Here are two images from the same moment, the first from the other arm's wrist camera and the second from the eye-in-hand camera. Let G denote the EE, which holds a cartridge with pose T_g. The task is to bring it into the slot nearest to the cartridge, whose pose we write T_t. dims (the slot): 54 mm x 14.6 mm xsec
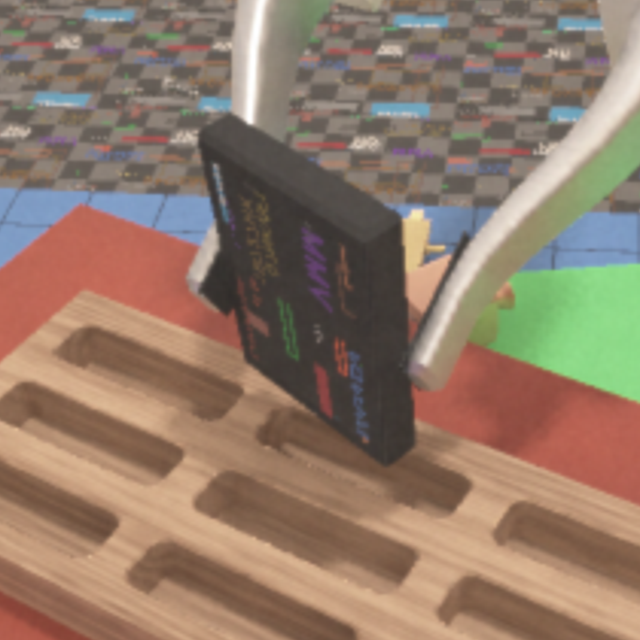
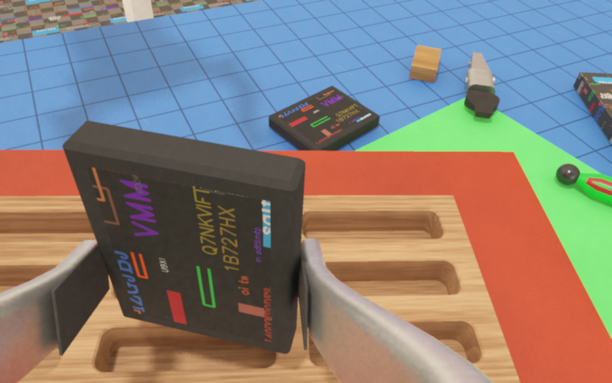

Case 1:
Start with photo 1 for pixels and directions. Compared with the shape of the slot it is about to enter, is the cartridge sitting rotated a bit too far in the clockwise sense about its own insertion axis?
Yes
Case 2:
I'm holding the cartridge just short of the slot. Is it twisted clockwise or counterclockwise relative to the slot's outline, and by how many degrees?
Clockwise, 16 degrees.
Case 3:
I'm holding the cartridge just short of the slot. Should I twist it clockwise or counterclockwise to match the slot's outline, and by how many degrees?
Counterclockwise, 16 degrees.
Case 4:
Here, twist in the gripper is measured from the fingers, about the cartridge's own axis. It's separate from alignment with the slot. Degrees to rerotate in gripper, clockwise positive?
-16°
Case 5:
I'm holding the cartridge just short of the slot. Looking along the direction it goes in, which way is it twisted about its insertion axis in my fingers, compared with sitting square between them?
Clockwise
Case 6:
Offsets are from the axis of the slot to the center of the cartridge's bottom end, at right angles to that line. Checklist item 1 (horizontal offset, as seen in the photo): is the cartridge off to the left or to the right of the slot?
Left
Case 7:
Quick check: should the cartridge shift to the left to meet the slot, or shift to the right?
It should shift to the right.
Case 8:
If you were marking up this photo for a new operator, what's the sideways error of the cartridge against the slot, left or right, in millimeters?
Left, 6.4 mm
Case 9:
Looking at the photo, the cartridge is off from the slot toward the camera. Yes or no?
No
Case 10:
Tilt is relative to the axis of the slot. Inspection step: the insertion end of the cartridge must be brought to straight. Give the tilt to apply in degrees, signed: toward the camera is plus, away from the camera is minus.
2°
